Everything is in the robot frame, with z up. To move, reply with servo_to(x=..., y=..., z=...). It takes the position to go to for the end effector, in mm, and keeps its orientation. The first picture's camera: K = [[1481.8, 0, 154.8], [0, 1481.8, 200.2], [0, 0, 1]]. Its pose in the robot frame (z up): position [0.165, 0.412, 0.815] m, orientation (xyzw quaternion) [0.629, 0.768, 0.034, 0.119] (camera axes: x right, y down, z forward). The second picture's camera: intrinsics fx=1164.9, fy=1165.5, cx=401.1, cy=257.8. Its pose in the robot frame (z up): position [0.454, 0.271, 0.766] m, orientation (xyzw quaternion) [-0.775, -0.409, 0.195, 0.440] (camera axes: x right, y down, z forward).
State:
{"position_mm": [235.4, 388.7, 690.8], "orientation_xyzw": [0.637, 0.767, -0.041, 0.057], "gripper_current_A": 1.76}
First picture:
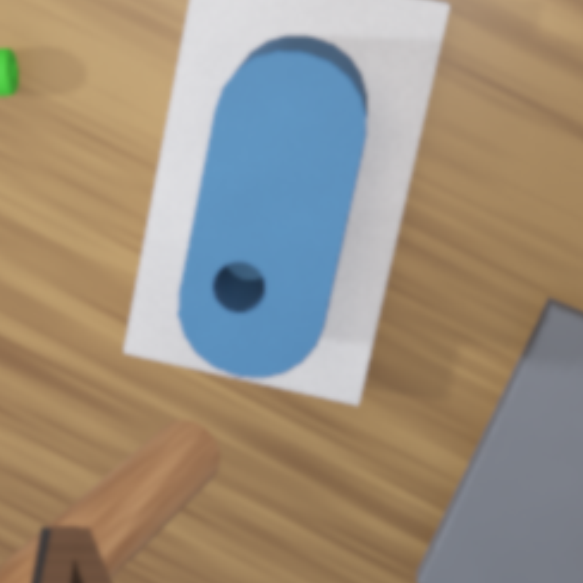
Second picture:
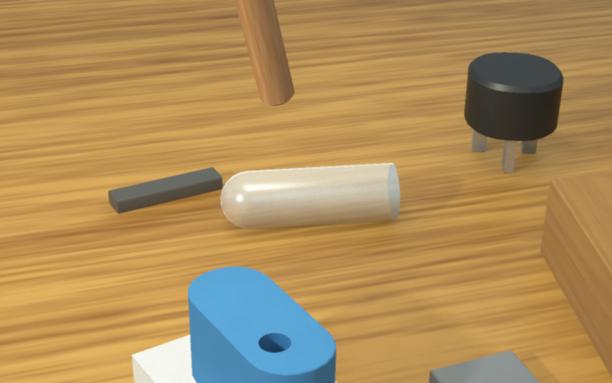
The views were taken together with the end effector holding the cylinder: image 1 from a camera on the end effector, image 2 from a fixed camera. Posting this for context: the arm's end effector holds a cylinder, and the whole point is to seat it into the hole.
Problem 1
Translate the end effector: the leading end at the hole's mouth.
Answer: servo_to(x=234.8, y=388.0, z=617.5)
